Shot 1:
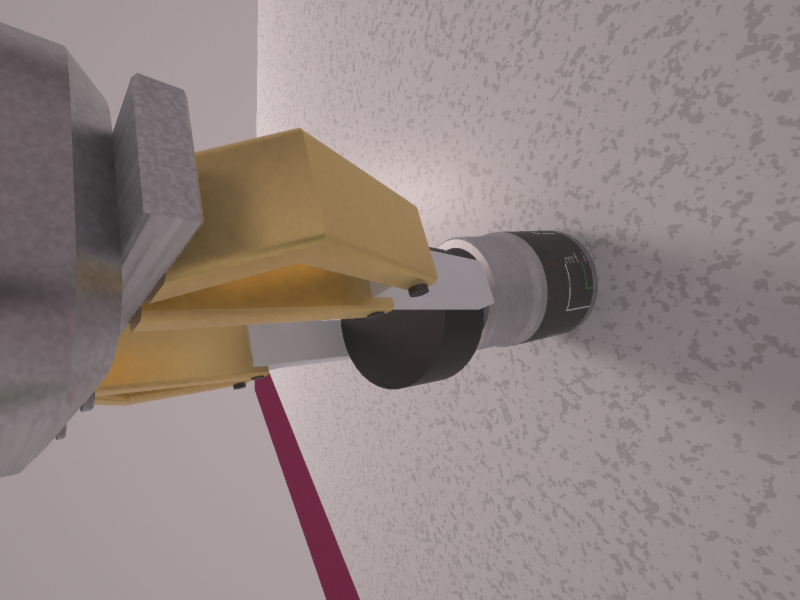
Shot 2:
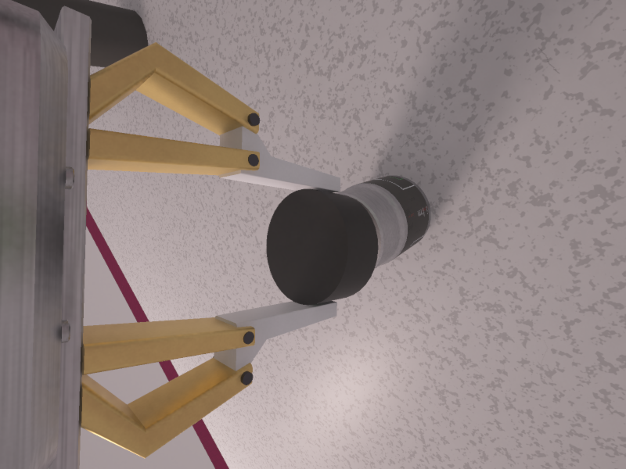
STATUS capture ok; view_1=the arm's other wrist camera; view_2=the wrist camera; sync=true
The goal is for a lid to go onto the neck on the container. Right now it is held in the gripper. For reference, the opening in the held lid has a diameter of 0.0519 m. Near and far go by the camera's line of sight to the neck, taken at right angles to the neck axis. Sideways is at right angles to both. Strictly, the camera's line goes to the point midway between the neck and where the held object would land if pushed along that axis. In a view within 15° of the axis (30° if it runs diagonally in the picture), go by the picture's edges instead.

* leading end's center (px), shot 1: (426, 314)
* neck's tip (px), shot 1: (456, 295)
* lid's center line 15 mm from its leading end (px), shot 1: (401, 314)
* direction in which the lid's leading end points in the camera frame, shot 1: [0.69, 0.02, 0.72]
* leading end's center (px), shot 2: (333, 246)
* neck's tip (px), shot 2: (343, 236)
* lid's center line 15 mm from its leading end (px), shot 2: (314, 246)
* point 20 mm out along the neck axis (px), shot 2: (322, 246)
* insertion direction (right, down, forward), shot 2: [0.65, -0.27, 0.71]
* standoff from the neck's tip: 18.4 mm
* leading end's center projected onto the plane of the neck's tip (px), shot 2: (352, 236)
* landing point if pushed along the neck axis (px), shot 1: (460, 308)

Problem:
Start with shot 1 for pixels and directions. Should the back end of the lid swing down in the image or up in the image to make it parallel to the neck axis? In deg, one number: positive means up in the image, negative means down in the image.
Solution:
-6

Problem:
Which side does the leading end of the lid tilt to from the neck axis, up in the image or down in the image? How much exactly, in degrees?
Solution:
6 deg down

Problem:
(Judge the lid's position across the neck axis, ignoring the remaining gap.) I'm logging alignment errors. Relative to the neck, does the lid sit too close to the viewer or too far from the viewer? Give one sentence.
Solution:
It sits too close to the viewer.

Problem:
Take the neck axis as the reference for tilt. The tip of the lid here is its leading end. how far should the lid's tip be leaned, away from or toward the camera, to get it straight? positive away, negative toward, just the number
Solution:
-16°
